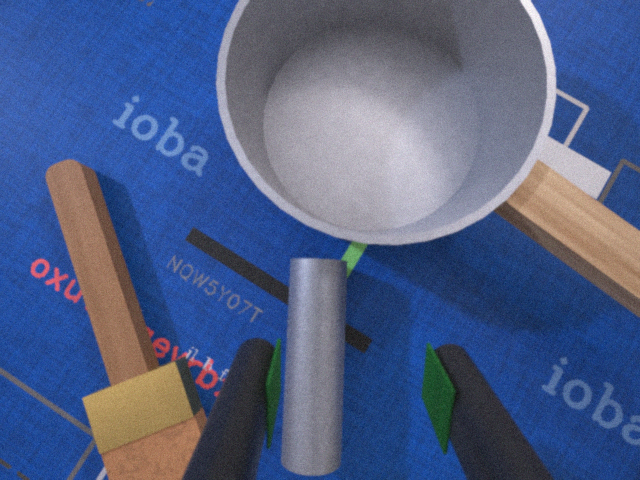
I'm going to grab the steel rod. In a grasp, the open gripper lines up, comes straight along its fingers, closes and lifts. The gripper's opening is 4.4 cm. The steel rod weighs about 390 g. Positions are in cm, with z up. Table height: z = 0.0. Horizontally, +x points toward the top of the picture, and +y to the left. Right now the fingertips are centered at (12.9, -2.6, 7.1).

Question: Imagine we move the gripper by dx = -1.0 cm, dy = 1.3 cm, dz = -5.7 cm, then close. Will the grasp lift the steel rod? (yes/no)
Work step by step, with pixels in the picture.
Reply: Open fingertips: (266, 360) and (363, 363)
Their height above the table: 1.5 cm
Way in: clear.
The fingers overlap it by 1.6 cm from their tips.
Width at the pads: 2.6 cm
Once gripped, the pads press on it head-on.
Weight: about 390 g
Center of mass: (315, 357)
The pads can hold that.
Answer: yes

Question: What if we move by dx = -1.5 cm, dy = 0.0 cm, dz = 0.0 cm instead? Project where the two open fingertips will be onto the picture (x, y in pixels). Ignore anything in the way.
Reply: (280, 416) and (425, 421)

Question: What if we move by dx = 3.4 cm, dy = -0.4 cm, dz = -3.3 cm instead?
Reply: (299, 260) and (408, 263)

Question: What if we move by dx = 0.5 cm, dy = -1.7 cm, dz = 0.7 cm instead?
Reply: (336, 354) and (488, 358)

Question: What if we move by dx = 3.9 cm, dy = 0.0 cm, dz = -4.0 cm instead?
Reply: (292, 249) and (395, 252)

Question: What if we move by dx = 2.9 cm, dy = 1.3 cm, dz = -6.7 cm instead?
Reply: (269, 274) and (358, 277)

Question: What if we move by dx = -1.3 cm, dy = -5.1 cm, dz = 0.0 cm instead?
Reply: (446, 409) and (592, 414)
